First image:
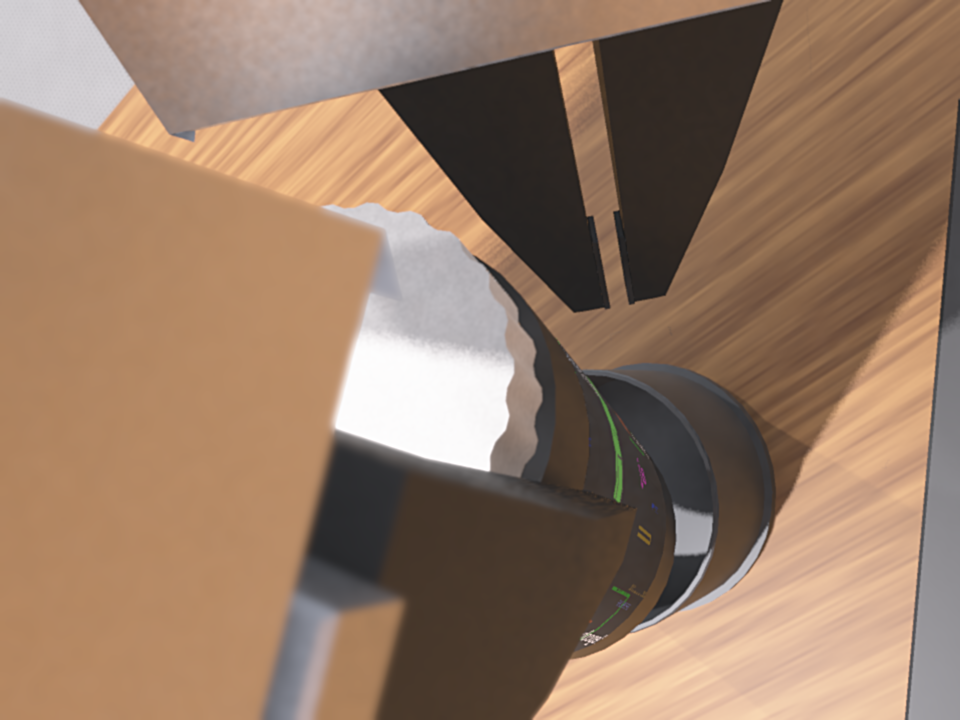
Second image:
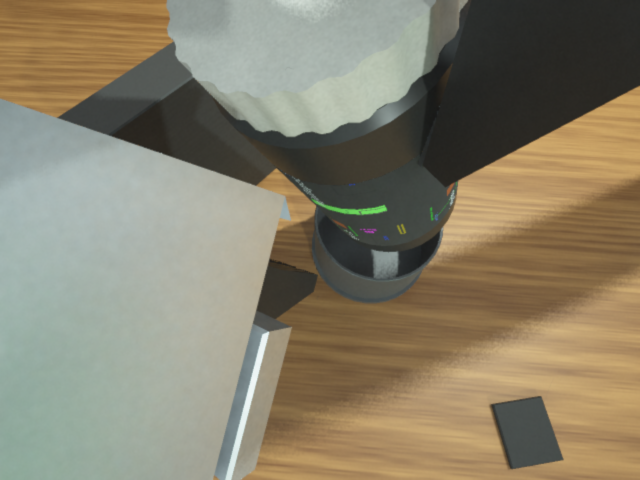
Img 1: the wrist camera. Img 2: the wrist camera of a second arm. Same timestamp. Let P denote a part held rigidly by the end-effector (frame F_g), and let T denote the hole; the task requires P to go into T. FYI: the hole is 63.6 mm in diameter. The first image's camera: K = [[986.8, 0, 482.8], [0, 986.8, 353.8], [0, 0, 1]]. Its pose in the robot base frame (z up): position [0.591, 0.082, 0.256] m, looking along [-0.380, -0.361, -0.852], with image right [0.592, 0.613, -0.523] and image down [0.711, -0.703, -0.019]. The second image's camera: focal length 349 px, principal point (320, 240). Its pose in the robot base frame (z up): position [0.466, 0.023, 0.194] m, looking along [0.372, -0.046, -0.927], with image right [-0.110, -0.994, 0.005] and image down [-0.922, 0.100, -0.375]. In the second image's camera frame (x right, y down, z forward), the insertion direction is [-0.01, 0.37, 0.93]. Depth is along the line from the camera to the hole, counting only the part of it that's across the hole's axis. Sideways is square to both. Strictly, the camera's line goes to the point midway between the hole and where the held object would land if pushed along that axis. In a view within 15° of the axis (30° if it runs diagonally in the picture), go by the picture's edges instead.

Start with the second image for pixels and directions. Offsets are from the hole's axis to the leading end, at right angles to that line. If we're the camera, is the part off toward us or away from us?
away from us

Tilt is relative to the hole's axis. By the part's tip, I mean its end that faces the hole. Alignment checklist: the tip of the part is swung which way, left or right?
right

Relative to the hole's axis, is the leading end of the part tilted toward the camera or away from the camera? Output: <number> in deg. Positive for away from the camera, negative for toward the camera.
+15

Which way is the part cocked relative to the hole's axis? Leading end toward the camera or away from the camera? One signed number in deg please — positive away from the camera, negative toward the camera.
+15
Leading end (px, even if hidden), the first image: (554, 533)
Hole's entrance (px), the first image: (589, 502)
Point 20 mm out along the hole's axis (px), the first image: (551, 511)
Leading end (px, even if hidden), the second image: (391, 193)
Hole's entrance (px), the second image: (378, 218)
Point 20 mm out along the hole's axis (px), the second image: (385, 199)
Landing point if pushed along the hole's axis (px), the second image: (384, 211)
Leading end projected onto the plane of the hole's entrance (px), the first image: (589, 523)

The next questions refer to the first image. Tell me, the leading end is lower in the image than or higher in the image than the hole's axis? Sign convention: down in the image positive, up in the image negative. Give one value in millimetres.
+5

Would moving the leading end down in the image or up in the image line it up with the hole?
Up
